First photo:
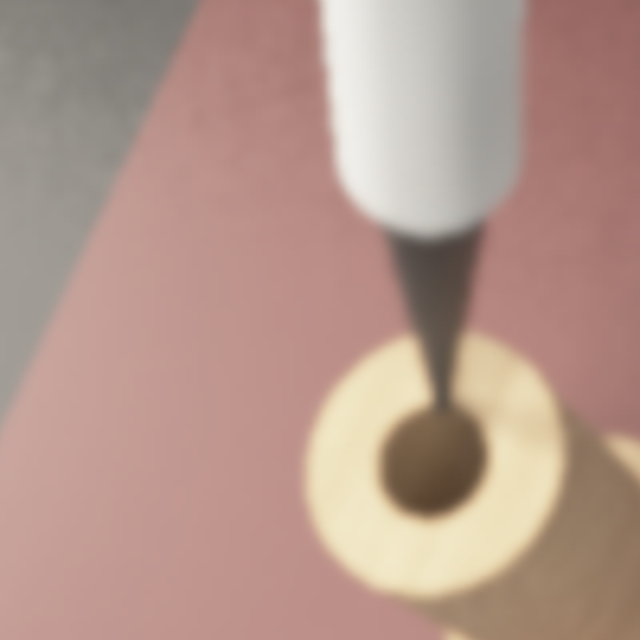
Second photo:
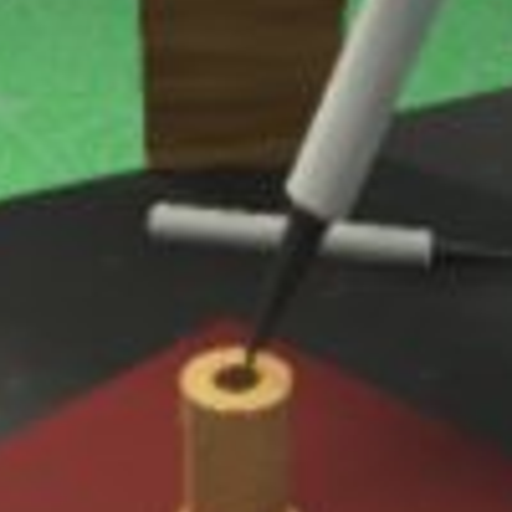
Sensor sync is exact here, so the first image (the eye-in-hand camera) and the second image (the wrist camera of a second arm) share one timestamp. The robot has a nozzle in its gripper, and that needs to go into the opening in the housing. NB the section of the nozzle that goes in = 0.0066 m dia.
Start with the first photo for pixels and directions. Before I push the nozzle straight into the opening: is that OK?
No. Swing the nozzle's back end 19° left and 8° toward the bottom of the picture, pivoting on its tip. Shift the nozzle 0.6 mm left and 3.3 mm toward the bottom of the picture. Then guide it straight in.
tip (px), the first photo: (441, 402)
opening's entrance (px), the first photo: (432, 461)
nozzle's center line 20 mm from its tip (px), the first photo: (433, 228)
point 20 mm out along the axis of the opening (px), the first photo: (297, 352)
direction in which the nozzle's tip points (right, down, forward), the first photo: [0.00, 0.30, 0.95]
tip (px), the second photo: (247, 364)
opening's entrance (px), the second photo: (236, 378)
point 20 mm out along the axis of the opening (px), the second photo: (235, 253)
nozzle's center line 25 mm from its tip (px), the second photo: (311, 214)
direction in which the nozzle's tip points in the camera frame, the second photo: [-0.35, 0.84, 0.41]
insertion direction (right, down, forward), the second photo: [0.00, 0.88, 0.48]
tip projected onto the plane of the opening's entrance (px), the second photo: (247, 366)
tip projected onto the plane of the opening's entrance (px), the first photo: (443, 404)
